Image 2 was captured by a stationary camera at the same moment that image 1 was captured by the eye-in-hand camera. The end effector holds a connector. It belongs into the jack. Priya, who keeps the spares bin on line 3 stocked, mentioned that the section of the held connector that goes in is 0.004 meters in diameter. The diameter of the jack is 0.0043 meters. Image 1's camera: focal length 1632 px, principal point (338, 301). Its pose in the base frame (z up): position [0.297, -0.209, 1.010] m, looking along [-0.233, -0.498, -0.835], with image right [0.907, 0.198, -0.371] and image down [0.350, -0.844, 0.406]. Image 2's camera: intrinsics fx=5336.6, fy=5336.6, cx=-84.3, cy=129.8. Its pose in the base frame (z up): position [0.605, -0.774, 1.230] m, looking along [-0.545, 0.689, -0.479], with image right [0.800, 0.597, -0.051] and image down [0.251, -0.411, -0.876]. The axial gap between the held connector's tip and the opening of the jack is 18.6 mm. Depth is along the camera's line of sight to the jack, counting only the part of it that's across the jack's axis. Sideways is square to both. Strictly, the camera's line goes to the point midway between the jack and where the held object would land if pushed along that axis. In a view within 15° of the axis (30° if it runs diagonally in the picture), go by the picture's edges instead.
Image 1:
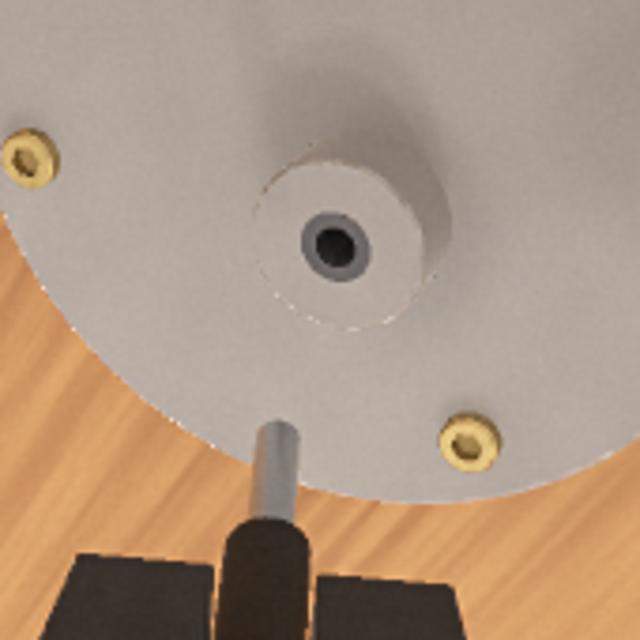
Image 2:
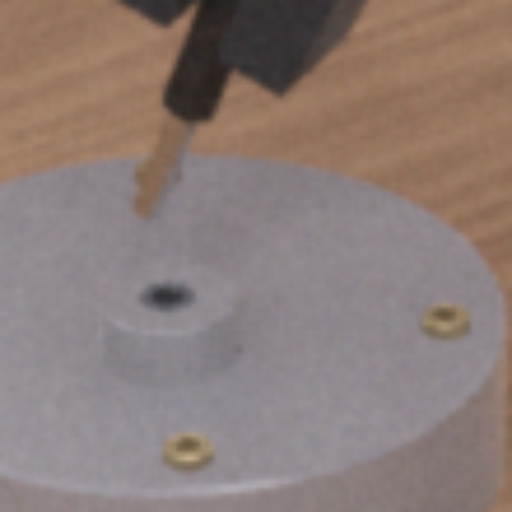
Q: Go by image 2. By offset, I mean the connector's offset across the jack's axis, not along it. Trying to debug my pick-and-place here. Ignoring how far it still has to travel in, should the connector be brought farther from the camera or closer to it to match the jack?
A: Farther
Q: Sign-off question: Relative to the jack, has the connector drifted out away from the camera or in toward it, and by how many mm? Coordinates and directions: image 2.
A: In toward the camera, 10 mm
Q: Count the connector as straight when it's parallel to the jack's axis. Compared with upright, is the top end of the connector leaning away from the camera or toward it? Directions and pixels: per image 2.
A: toward
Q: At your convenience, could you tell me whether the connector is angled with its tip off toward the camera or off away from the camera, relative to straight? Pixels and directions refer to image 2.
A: Away
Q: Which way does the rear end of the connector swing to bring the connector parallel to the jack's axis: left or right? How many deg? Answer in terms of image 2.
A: left, 19°
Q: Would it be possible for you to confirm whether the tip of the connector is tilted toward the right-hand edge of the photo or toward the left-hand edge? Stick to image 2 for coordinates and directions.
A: It is tilted toward the left-hand edge.
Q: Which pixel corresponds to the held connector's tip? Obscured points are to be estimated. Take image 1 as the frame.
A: (278, 435)
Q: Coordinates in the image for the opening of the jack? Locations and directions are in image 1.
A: (335, 247)
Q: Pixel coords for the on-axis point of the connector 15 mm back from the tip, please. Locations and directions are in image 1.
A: (269, 531)
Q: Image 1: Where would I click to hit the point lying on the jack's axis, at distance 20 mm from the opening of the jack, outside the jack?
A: (249, 334)
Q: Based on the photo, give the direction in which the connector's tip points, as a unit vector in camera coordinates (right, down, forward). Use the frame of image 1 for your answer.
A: [0.01, -0.45, 0.89]
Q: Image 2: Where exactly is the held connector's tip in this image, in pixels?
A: (145, 213)
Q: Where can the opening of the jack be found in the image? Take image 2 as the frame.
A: (167, 296)
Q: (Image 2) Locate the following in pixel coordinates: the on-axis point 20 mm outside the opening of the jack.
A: (162, 163)
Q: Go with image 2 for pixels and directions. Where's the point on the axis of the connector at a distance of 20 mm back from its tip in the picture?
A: (193, 93)
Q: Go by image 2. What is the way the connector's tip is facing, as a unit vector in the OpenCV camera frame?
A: [-0.27, 0.76, 0.60]
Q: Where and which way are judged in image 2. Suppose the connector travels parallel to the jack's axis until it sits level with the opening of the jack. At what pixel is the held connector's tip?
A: (150, 338)
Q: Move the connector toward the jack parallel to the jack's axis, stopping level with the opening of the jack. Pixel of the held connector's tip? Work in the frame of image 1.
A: (353, 346)
